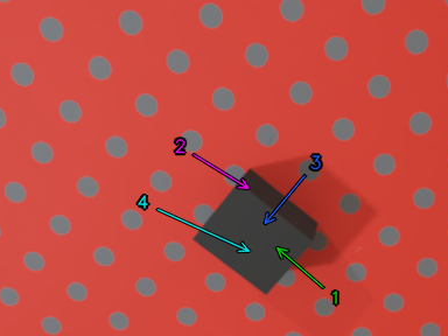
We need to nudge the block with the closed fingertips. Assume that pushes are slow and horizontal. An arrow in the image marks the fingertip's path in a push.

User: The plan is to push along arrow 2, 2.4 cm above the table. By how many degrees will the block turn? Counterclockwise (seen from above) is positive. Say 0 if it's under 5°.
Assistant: -17
